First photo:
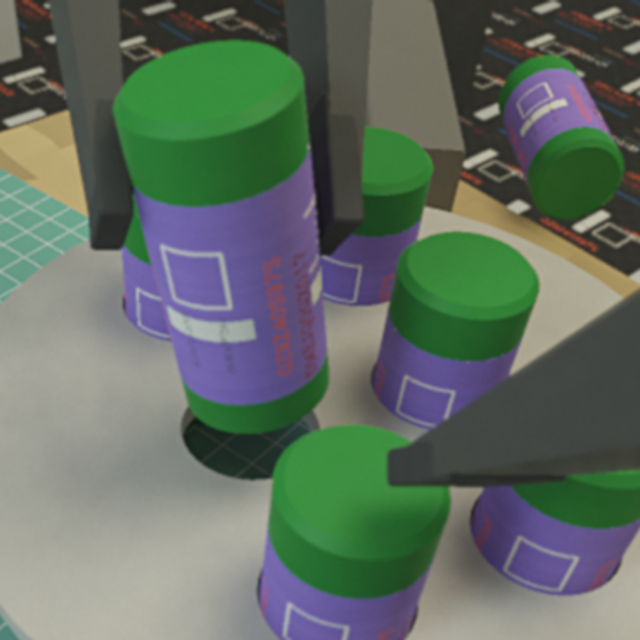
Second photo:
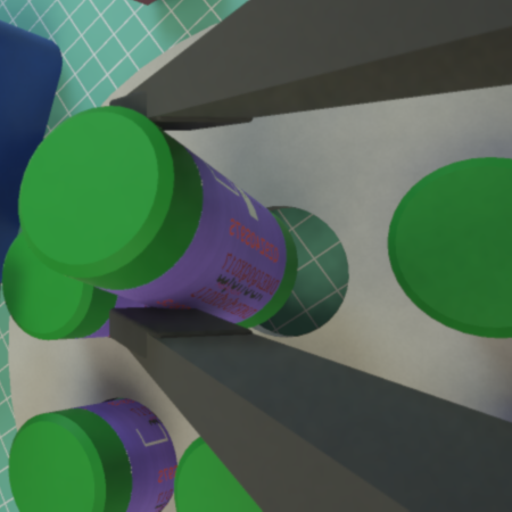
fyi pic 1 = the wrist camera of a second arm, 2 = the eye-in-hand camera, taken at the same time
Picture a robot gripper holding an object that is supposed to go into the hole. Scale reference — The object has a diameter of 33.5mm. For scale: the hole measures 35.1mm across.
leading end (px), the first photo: [258, 388]
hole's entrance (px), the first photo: [250, 428]
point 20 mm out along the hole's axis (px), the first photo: [255, 367]
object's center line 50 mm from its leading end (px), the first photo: [224, 191]
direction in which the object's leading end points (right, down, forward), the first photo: [0.15, 0.64, 0.75]
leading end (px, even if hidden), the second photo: [232, 266]
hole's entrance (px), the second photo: [279, 270]
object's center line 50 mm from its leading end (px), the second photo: [139, 215]
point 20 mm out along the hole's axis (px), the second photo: [246, 268]
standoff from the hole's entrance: 17.7 mm
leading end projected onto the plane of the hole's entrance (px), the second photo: [261, 268]
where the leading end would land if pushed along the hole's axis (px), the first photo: [253, 442]
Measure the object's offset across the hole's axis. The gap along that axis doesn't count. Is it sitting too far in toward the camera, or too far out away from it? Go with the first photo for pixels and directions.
Too far in toward the camera
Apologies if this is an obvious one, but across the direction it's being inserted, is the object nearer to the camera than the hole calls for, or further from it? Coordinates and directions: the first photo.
nearer
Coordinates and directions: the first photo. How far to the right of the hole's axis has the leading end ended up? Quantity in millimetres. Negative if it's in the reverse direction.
1.0
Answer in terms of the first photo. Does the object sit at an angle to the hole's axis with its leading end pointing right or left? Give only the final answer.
right
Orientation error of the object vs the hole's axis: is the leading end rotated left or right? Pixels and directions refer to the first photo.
right
